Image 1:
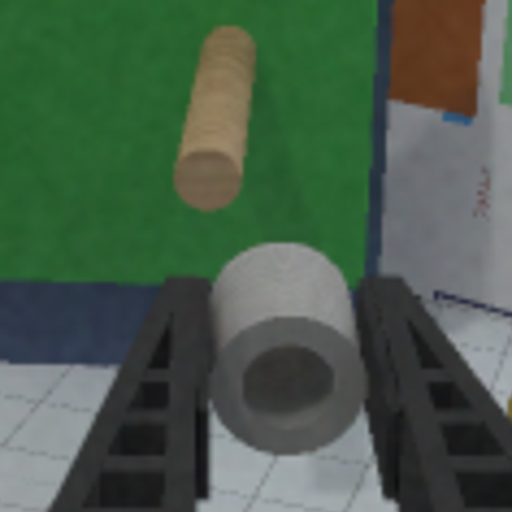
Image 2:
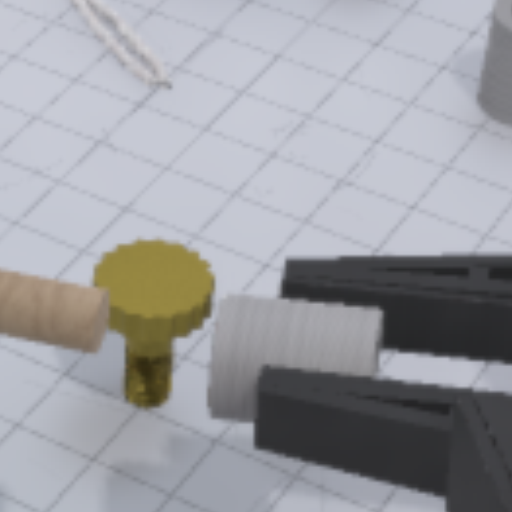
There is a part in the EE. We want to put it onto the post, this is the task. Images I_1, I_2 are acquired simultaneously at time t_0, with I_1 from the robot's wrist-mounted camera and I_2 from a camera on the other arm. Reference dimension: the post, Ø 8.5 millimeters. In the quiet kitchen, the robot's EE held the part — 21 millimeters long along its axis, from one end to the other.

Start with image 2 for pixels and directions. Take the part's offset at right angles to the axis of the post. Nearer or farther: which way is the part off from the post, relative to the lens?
Farther
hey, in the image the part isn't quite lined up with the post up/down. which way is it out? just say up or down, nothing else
down
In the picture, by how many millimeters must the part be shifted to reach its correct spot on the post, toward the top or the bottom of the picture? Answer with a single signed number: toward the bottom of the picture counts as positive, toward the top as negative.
-1.2 mm
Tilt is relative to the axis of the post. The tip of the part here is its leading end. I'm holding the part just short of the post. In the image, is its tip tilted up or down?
Down
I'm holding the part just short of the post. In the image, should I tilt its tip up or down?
Up
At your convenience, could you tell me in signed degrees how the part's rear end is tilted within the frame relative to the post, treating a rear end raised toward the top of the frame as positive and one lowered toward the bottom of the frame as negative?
+5°
